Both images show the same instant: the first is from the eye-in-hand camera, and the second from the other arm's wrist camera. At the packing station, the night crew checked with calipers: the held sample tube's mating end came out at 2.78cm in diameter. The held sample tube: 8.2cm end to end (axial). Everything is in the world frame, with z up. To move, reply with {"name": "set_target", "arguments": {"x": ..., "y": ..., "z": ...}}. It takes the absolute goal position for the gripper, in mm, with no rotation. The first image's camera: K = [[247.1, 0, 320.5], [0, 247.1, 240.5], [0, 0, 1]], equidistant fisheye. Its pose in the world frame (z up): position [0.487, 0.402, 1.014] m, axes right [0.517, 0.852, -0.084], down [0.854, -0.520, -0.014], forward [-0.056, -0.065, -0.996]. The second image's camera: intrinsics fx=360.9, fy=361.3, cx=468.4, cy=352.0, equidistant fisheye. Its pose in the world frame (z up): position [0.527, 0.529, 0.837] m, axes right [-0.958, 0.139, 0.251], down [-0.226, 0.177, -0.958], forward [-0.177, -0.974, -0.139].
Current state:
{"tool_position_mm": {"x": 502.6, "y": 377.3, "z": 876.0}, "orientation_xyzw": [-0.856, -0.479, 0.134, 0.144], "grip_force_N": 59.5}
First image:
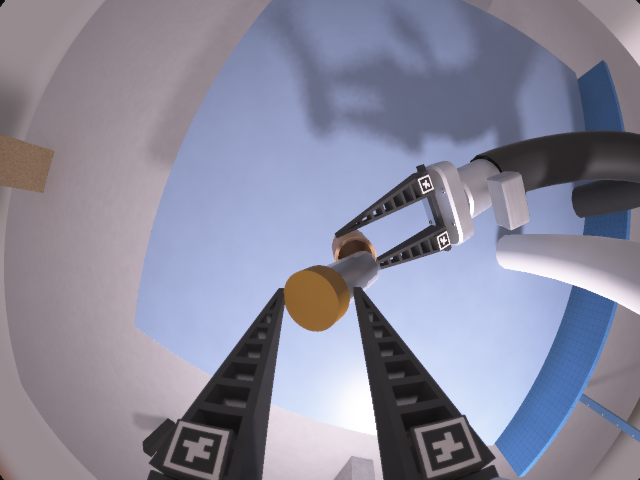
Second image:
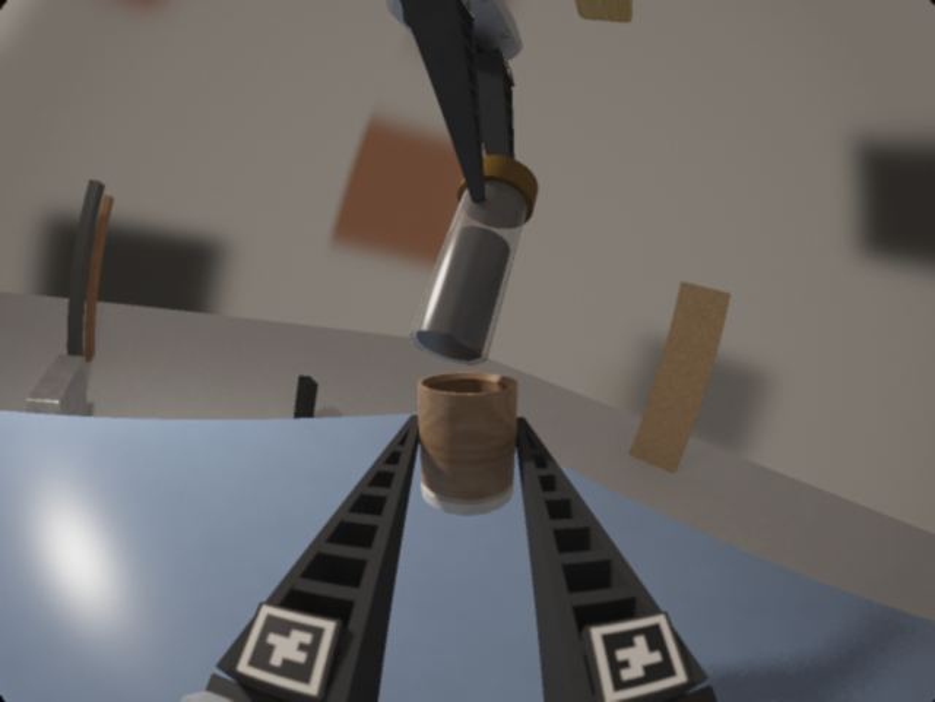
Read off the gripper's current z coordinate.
876.0 mm
